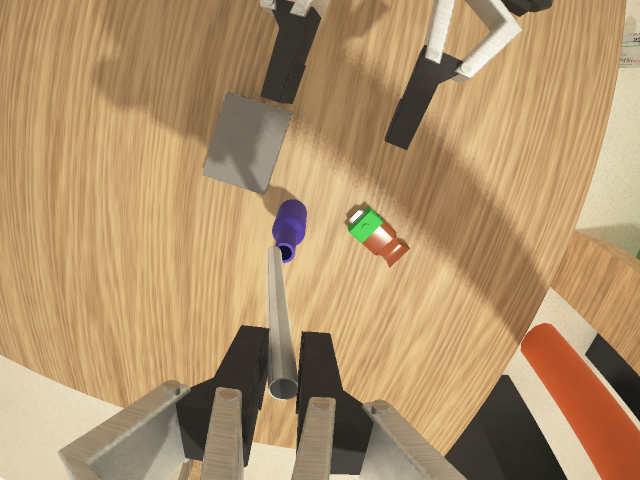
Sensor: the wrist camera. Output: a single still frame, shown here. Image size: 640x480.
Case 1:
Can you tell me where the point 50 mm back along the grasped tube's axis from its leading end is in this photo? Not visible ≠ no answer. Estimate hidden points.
(275, 285)

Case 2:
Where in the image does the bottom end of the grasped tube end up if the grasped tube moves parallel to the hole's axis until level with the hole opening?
(274, 248)

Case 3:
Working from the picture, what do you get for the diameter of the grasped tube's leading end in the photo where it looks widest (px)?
16 px

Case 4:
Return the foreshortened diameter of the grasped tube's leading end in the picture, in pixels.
15 px

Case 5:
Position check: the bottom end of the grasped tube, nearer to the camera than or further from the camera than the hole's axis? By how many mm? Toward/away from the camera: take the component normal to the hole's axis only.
Nearer, 1.7 mm

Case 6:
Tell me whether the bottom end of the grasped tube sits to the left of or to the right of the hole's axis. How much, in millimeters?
Left, 6.8 mm

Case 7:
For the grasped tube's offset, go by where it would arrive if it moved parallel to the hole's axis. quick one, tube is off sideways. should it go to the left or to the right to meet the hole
to the right

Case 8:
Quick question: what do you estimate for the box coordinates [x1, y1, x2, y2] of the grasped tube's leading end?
[265, 245, 281, 260]

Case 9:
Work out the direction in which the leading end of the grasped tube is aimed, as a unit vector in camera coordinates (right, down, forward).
[-0.15, -0.31, 0.94]

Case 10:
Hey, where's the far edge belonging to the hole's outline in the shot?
(282, 260)

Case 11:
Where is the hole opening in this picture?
(283, 252)

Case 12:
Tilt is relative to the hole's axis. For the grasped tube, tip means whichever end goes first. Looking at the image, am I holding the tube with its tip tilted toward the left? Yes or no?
Yes

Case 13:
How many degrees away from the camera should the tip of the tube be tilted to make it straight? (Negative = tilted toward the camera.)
-5°

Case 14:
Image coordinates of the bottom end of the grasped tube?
(273, 253)

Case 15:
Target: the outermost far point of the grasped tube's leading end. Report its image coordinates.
(271, 260)

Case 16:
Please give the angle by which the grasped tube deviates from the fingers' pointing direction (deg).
9 degrees
